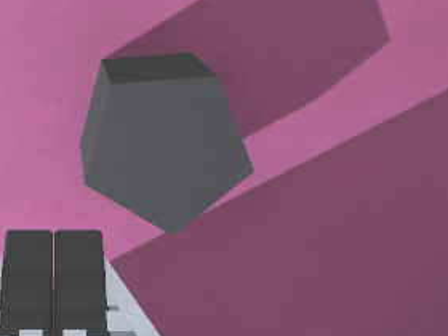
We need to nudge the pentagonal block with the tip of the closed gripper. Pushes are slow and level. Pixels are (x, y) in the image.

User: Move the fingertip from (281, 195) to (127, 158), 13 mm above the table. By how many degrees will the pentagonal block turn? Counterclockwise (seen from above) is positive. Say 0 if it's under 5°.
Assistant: -41
